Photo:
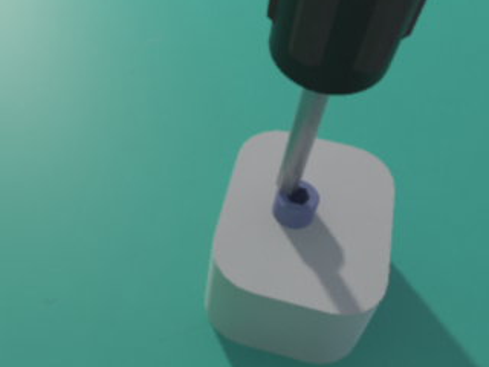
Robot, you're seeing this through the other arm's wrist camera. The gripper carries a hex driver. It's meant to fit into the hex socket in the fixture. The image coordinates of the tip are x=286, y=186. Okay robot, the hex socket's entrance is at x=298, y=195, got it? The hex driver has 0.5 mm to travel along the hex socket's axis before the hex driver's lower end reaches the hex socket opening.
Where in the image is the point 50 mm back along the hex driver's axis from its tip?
x=327, y=53
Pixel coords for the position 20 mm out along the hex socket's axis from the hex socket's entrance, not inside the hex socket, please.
x=314, y=140
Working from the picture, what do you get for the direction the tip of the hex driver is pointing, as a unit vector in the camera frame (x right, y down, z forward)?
[-0.03, 0.52, 0.85]
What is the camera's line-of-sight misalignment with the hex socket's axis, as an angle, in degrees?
40°
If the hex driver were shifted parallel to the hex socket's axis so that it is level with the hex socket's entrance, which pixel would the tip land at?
x=286, y=187
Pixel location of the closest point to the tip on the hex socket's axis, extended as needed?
x=298, y=193
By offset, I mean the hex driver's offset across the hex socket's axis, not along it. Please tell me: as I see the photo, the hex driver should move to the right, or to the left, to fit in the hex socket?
To the right
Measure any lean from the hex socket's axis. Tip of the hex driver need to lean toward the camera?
Yes
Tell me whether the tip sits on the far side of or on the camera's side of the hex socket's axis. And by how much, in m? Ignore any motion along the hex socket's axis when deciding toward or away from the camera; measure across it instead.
Far side, 0.001 m
